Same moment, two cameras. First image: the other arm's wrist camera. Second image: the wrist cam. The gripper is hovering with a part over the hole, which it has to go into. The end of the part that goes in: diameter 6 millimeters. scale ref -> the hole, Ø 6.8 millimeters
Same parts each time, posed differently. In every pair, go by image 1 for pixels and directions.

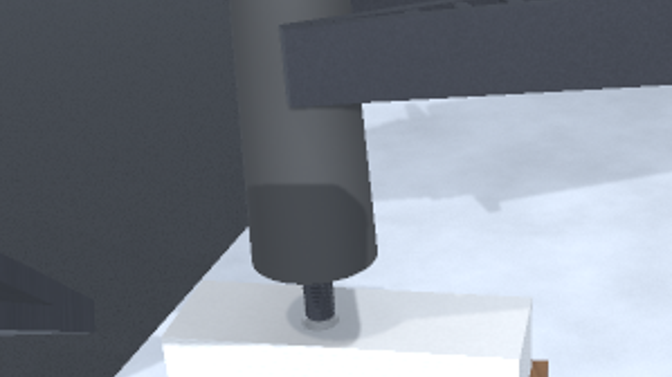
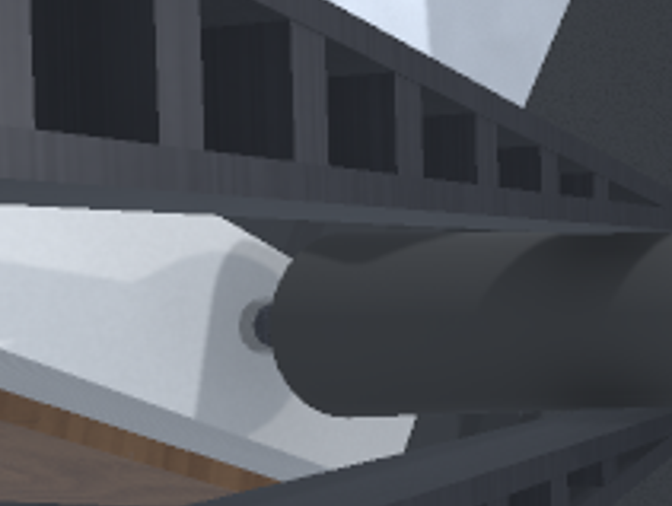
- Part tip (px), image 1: (320,314)

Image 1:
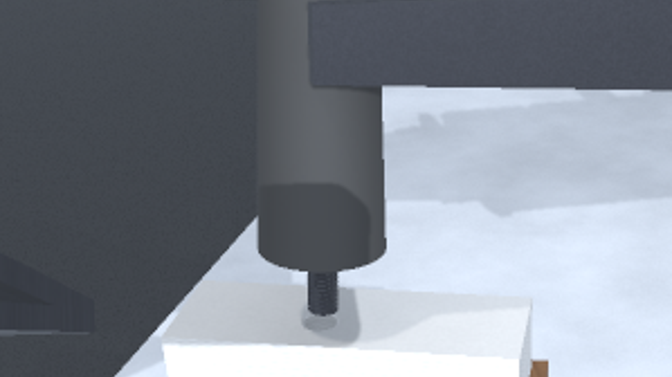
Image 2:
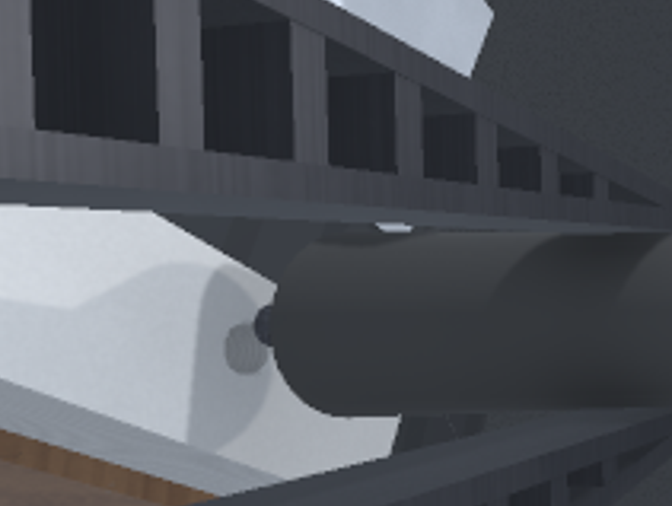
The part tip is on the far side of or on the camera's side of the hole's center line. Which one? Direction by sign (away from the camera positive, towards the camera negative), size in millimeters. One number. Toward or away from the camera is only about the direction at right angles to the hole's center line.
-2.8
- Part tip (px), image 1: (323,309)
